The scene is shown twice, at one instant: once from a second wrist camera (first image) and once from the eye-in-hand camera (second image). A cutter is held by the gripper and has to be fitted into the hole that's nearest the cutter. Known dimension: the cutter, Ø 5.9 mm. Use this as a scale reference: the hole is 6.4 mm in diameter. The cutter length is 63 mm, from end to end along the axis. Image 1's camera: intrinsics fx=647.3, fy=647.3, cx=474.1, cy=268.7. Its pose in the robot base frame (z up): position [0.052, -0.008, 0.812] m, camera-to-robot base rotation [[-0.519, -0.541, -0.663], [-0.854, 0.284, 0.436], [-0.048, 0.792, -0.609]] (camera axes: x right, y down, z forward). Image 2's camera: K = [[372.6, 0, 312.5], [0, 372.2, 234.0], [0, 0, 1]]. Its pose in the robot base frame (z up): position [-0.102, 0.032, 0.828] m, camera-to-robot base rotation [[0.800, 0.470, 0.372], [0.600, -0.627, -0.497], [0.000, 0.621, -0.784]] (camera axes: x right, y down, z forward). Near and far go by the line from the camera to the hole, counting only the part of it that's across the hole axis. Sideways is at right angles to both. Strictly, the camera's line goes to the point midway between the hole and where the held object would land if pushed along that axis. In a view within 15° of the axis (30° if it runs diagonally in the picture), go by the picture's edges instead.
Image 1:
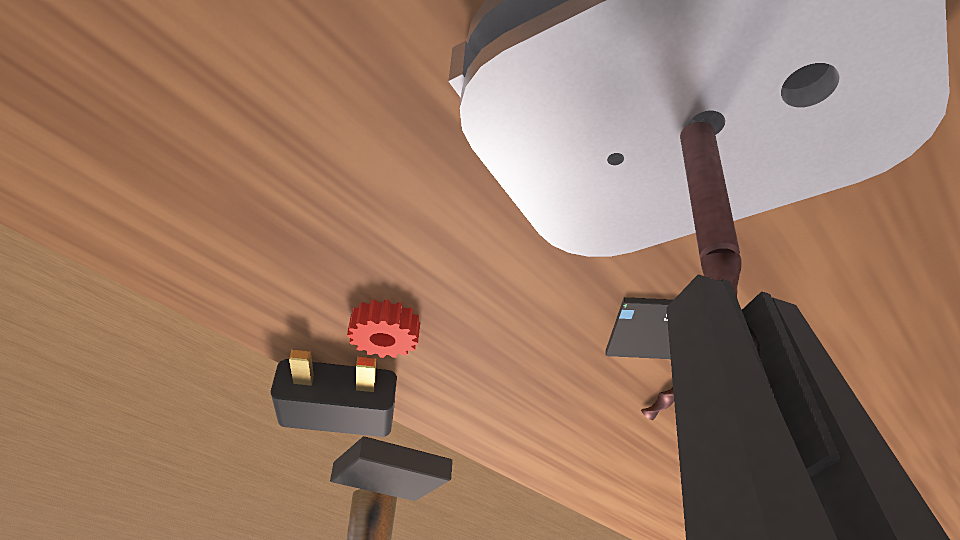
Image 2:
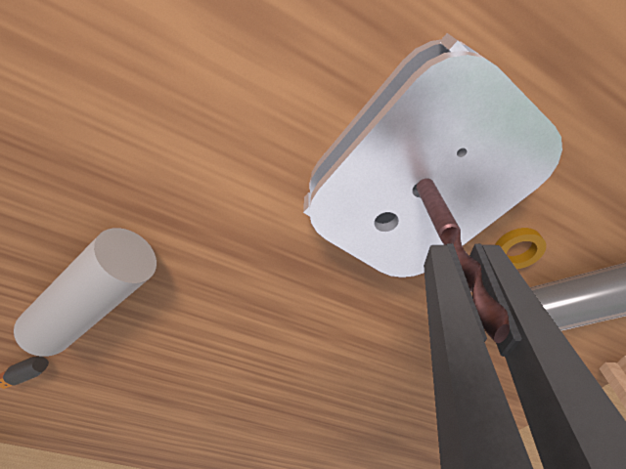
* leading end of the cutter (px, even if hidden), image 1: (696, 132)
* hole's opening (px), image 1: (706, 124)
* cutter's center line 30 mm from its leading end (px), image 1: (721, 267)
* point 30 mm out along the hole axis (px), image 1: (740, 255)
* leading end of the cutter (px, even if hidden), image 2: (424, 185)
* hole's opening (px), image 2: (421, 189)
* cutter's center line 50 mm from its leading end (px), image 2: (478, 289)
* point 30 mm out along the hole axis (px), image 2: (446, 246)
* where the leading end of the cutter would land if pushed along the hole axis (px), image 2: (424, 184)
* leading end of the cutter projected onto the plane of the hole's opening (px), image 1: (696, 131)
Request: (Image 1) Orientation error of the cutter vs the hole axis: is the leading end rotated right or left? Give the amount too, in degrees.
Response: right, 2°
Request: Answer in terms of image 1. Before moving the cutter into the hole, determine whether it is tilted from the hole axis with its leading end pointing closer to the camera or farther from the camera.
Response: closer
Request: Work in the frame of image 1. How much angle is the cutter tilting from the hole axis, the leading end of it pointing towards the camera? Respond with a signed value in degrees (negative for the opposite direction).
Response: 2
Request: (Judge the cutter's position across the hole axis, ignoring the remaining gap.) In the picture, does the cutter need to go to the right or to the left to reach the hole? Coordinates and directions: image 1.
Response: It needs to go to the right.
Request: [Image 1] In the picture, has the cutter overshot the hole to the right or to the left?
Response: It has overshot to the left.
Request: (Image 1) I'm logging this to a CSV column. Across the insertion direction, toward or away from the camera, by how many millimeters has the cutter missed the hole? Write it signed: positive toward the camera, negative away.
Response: -0.7
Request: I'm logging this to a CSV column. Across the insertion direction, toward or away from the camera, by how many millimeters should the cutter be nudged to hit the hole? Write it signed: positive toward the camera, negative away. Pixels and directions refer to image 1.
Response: 0.7
